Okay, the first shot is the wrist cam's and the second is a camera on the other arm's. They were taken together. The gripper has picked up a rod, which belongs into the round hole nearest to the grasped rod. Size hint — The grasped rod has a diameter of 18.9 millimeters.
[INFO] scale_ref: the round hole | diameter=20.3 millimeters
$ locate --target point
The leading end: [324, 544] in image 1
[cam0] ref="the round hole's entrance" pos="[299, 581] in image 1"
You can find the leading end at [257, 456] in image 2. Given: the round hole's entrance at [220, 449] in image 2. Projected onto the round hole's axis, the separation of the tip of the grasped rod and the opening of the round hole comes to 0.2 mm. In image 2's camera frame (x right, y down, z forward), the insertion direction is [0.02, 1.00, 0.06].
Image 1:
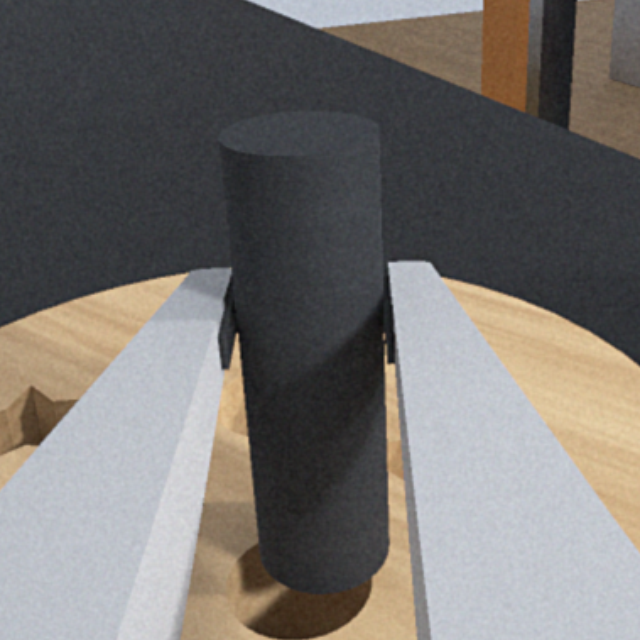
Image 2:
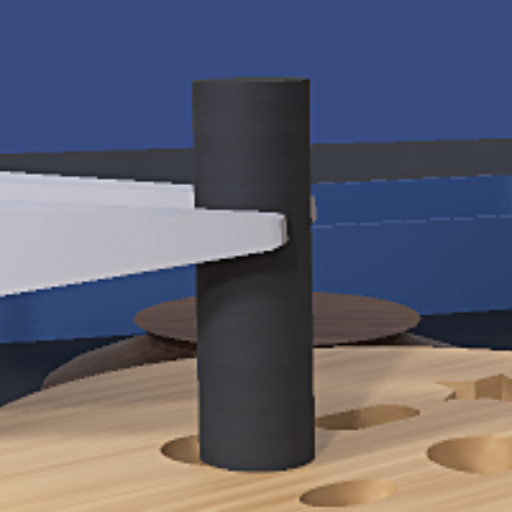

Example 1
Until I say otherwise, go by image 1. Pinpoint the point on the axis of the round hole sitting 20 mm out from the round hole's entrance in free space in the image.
[289, 462]
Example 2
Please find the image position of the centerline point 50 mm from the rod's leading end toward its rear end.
[304, 224]
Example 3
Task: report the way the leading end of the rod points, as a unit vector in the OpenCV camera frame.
[0.04, 0.92, 0.39]
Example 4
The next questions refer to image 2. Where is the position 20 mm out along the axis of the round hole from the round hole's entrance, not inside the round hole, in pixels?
[218, 330]
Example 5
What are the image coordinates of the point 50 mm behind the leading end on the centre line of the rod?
[251, 152]
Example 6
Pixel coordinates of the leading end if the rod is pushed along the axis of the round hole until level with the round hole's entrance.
[257, 456]
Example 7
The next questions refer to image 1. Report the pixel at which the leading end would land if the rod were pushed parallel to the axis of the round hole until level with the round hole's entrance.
[324, 545]
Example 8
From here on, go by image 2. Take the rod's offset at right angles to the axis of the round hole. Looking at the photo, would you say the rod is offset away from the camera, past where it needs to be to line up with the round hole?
No
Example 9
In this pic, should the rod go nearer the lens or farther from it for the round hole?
Farther
